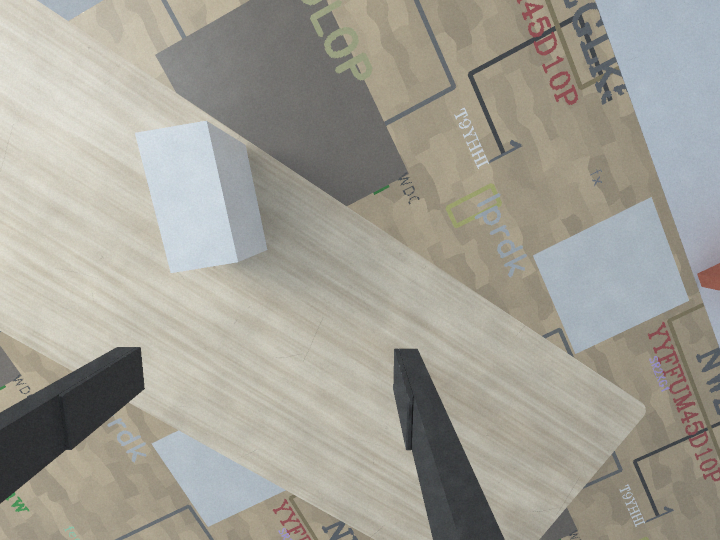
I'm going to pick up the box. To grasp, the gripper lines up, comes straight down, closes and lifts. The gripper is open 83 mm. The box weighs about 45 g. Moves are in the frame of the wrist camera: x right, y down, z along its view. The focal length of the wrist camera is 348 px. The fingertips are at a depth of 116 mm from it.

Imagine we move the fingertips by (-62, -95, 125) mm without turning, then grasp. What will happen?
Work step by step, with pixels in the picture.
Open fingertips: (165, 179) and (286, 181)
Their height above the table: 5 mm
Way in: clear.
The fingers overlap it by 59 mm from their tips.
Width at the pads: 39 mm
Once gripped, the pads press on it about 5° from head-on.
Weight: about 45 g
Center of mass: (212, 201), 15 mm horizontally from the middle of where it's gripped
The pads can hold that.
Answer: It's held firmly, and lifts cleanly.
